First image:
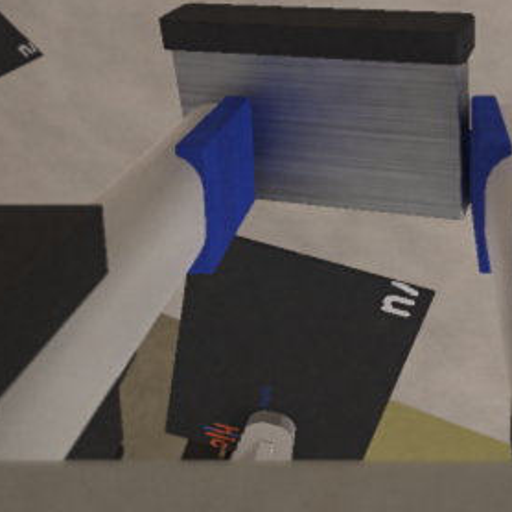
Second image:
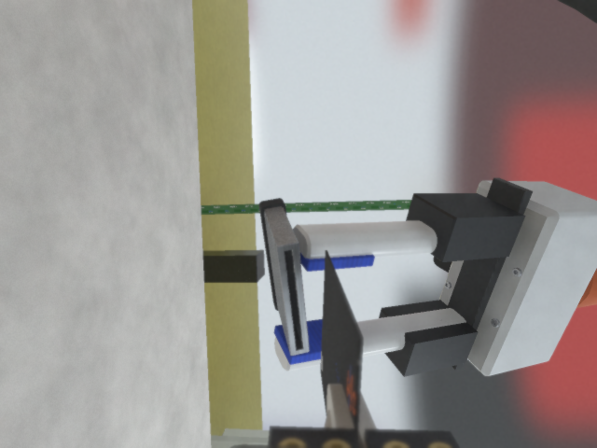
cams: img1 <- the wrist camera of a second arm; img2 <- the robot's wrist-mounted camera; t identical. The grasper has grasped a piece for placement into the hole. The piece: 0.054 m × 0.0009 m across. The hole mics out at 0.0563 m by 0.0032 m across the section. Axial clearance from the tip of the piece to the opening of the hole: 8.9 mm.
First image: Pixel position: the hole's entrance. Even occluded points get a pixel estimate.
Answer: (331, 196)
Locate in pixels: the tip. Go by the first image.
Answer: (315, 258)
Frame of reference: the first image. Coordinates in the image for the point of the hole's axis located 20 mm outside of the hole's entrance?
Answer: (338, 271)
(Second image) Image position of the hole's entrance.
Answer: (294, 304)
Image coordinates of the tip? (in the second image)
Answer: (323, 311)
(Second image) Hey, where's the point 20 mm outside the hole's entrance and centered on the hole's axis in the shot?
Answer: (305, 335)
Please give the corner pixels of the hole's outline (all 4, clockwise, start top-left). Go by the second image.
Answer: (284, 251), (292, 250), (303, 348), (296, 350)
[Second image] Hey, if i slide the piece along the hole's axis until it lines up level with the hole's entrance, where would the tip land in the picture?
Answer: (318, 298)
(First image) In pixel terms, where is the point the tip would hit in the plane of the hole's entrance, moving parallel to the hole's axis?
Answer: (311, 222)
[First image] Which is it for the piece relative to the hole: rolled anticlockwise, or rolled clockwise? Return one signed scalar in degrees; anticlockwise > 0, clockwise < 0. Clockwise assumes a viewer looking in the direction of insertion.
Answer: -9.0
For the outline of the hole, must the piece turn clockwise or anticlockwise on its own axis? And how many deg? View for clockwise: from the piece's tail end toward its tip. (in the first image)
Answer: Anticlockwise, 9.0 degrees
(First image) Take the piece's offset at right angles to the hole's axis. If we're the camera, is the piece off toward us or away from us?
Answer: toward us
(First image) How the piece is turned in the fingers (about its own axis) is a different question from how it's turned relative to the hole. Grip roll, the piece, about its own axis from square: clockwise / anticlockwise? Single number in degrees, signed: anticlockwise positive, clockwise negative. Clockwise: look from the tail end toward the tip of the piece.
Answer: 0.0
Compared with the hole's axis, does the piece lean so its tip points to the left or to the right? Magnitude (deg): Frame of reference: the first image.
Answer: Right, 14.6 degrees
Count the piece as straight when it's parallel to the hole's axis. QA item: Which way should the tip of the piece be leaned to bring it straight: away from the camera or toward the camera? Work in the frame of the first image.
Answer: The tip should be leaned 18.0° away from the camera.
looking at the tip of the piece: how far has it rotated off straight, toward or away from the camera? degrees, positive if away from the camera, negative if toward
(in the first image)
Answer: -18.0°
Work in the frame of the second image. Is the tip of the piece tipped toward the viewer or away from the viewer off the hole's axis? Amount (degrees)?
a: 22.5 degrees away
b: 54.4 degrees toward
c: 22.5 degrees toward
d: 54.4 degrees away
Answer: a
